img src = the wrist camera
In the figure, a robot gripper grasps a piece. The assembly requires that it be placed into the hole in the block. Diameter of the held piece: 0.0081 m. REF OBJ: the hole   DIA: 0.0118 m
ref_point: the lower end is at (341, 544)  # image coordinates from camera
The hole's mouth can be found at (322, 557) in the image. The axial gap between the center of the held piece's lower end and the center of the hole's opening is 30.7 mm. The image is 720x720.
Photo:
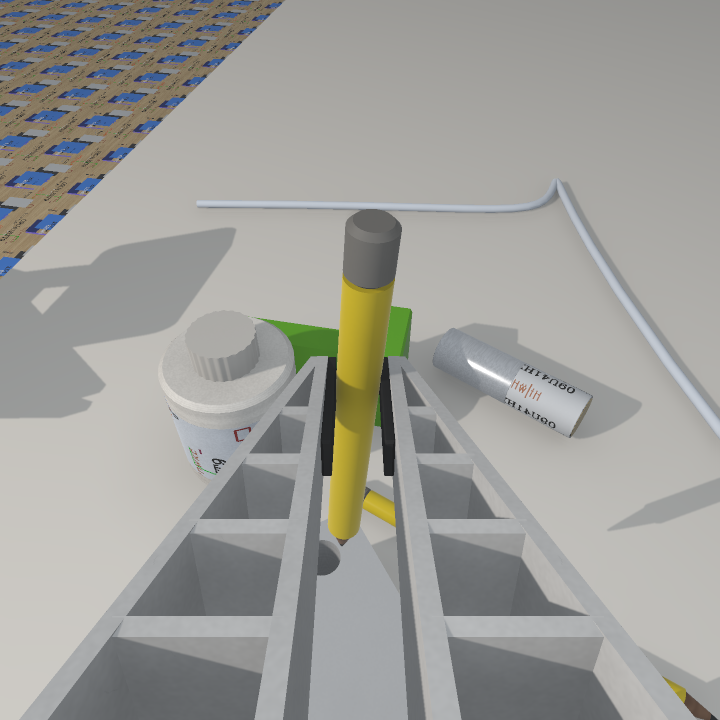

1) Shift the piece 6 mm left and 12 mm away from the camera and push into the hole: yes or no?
No. Swing the piece's rear end 4° left, pivoting on its lower end. Then make that move, and guide it straight in.
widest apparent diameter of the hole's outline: 38 px
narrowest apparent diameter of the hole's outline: 35 px
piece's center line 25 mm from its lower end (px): (346, 495)
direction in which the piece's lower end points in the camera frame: [-0.07, 0.69, 0.72]
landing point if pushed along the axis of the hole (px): (343, 592)
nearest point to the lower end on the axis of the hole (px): (317, 507)
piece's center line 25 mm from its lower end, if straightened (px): (339, 495)
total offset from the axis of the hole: 13 mm
